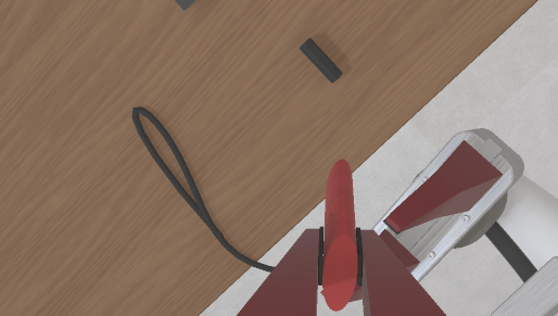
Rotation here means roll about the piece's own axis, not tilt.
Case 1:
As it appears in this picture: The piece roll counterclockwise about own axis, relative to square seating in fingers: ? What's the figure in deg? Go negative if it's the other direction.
-4
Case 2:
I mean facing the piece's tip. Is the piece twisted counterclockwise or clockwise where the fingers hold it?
Counterclockwise
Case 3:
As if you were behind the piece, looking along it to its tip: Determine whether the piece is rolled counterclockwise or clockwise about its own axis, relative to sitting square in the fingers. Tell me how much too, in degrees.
Clockwise, 4 degrees
